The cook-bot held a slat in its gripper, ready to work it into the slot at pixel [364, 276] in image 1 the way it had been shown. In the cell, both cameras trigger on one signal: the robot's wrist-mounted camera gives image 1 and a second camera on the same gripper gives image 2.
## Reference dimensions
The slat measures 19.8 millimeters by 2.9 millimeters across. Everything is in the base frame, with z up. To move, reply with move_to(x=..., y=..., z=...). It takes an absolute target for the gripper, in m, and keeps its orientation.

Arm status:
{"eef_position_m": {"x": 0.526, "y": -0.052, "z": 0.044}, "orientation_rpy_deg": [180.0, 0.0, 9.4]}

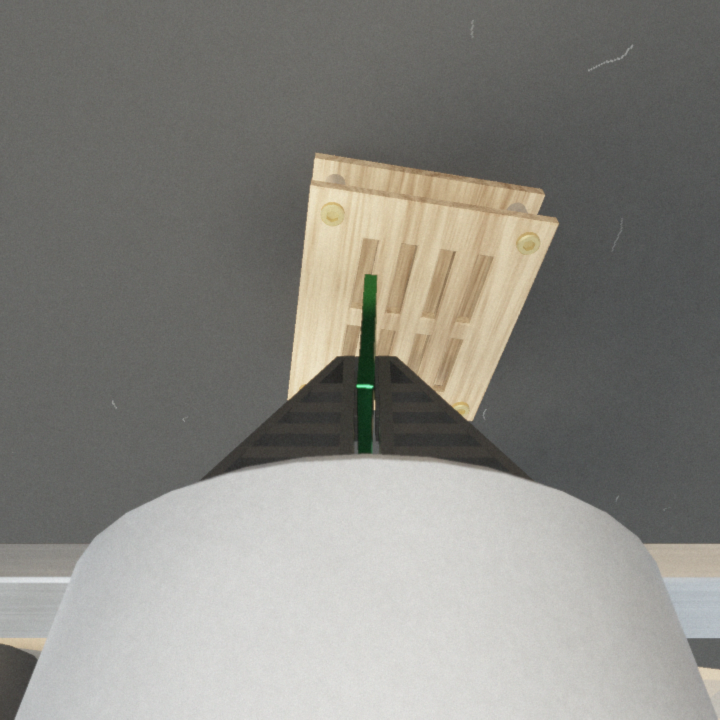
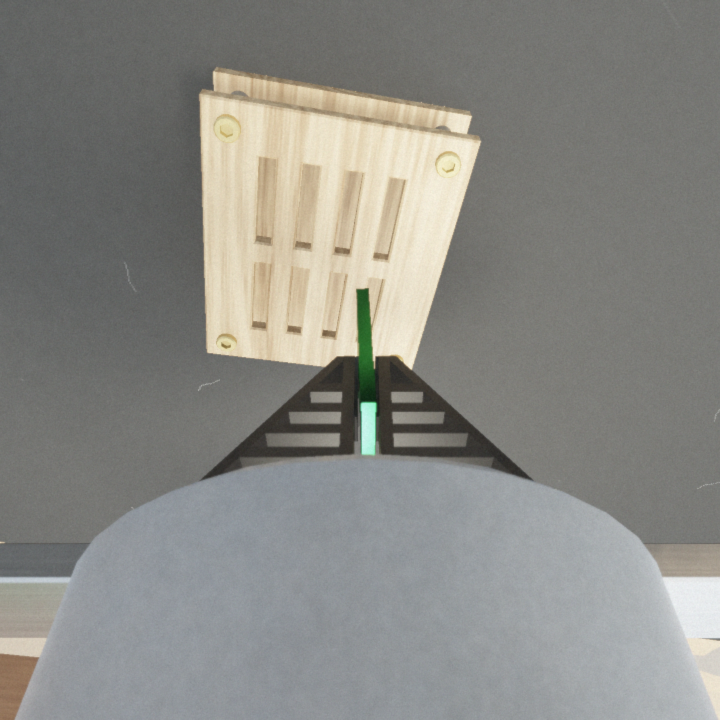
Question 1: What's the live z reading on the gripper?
0.044
